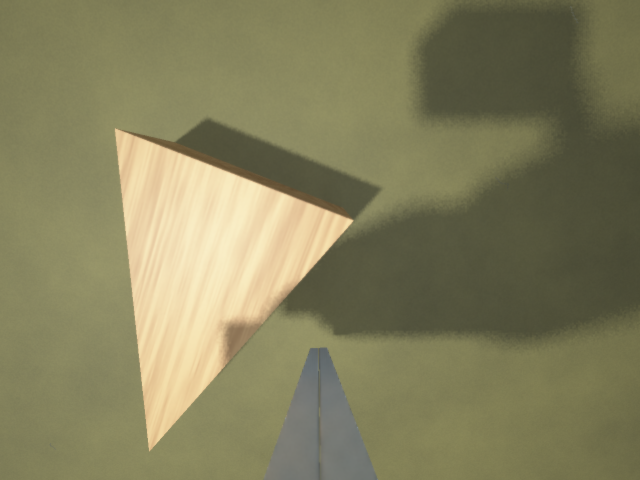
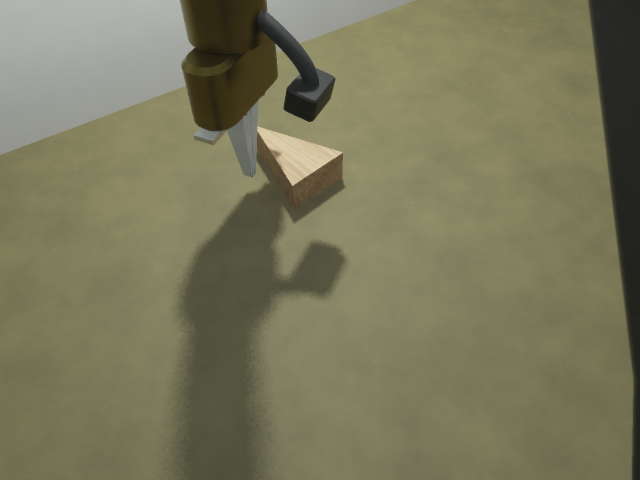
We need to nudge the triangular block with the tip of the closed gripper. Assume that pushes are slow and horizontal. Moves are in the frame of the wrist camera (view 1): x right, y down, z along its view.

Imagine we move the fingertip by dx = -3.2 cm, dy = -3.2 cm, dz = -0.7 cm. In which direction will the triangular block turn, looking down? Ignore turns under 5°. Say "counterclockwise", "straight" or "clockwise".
straight

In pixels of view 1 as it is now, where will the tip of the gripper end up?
(231, 278)

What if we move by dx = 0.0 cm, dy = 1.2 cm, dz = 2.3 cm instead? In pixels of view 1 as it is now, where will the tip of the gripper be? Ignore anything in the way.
(319, 365)

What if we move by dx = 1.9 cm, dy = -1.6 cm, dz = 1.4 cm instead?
(362, 310)
